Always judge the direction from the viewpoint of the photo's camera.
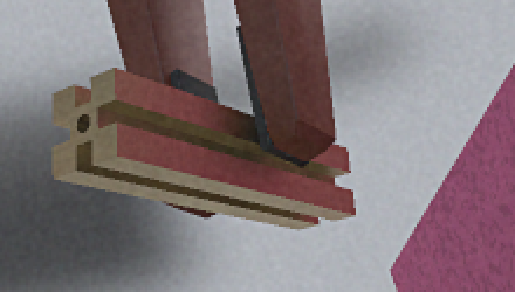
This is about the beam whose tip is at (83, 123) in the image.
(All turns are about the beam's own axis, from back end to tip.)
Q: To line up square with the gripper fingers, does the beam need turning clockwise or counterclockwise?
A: Counterclockwise

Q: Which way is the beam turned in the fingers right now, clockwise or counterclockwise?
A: Clockwise
